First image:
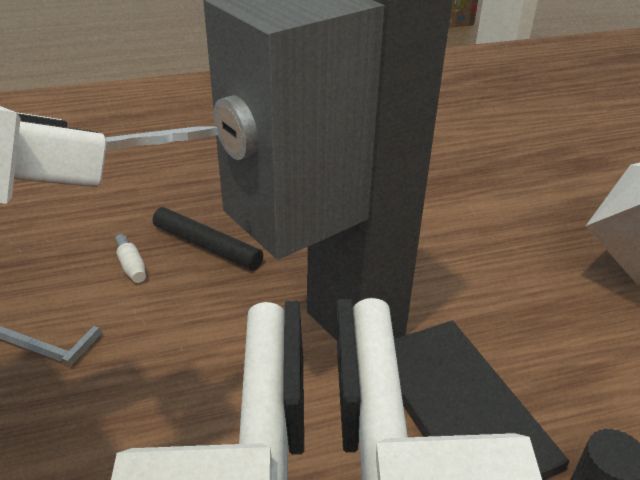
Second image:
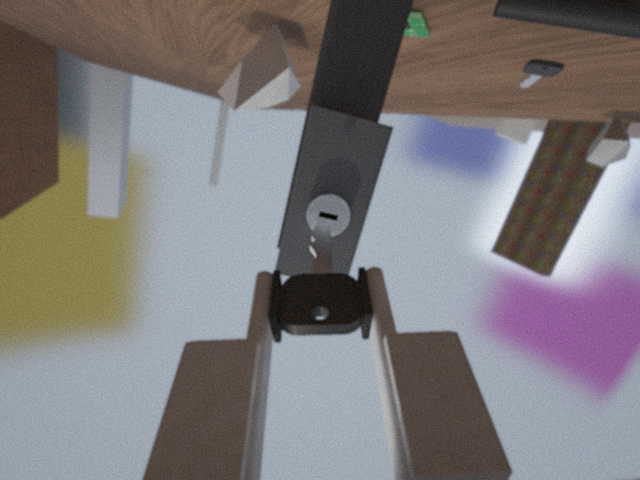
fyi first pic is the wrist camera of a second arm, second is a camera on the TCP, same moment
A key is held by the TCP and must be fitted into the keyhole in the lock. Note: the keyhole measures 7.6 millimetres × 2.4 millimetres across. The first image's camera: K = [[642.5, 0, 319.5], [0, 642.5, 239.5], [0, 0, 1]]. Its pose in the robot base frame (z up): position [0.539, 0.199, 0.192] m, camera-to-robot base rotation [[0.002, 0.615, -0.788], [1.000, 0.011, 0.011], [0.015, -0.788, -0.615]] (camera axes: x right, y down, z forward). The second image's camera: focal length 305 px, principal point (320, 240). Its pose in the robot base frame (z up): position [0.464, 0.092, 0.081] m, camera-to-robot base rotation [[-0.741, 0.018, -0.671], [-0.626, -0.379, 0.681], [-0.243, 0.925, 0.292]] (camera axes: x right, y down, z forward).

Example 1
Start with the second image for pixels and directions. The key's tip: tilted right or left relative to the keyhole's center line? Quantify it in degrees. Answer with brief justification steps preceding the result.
Tip at (320, 225)
50 mm back along its center line: (320, 318)
If it were straight, that would be at (332, 285)
The difference has a component of 11.8 px left
At about 4.39 px/mm, that's 11.8 / 4.39 = 2.7 mm
Its rear end leans asin(2.7 / 50) = 3° that way, so its tip points right
Final answer: right, 3 deg

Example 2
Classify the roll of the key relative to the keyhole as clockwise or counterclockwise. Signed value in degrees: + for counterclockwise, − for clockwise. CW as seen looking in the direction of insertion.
16

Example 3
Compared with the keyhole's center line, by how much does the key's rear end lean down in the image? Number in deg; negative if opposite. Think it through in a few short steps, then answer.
Tip at (320, 225)
50 mm back along its center line: (320, 318)
If it were straight, that would be at (332, 285)
The difference has a component of 35.2 px down in the image
At about 3.9 px/mm, that's 35.2 / 3.9 = 9.0 mm
Its rear end leans asin(9.0 / 50) = 10° that way, so its tip points up in the image
Final answer: 10

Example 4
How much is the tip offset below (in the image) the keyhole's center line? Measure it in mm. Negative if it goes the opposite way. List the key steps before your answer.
Tip at (320, 225), keyhole at (328, 216)
Gap along the axis ≈ 5.7 mm
Pushed straight in, it lands at (319, 221)
Its miss has a component of 5.0 px down in the image
Scale that way ≈ 2.47 px/mm
Offset = 5.0 / 2.47 = 2.0 mm
Final answer: 2.0

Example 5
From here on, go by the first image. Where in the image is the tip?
(215, 130)

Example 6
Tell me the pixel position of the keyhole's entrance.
(229, 129)

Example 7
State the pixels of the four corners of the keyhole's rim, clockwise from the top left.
(222, 120), (236, 131), (236, 139), (222, 128)

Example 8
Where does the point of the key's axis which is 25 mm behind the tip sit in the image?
(125, 141)

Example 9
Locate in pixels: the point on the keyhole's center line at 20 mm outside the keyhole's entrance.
(162, 151)

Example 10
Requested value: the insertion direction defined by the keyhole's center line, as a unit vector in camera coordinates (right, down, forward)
[0.80, -0.36, 0.48]

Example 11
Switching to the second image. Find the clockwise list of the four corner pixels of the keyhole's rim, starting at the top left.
(319, 211), (338, 215), (336, 221), (318, 216)

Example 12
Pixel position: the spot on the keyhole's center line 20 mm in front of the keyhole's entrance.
(333, 230)

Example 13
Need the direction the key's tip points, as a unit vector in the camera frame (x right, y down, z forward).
[0.00, -0.48, 0.88]

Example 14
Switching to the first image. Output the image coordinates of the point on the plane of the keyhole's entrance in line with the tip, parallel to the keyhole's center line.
(234, 124)
